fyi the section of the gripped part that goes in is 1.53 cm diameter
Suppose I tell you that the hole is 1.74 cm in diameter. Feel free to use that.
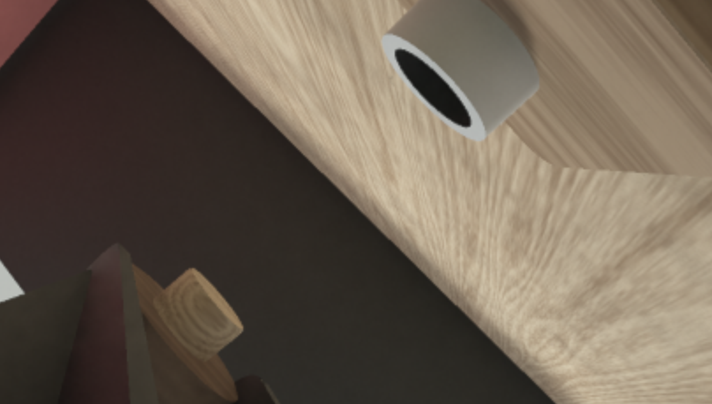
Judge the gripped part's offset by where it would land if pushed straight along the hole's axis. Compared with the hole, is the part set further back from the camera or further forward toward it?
Further back
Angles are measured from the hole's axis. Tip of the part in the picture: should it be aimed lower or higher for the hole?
higher
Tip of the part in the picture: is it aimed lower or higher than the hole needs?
lower
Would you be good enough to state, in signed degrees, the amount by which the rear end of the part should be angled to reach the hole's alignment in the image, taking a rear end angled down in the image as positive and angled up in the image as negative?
+4°
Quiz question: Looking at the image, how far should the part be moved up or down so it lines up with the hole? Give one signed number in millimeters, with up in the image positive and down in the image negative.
+1 mm
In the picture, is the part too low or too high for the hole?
It's too low in the picture.
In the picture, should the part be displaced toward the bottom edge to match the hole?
No
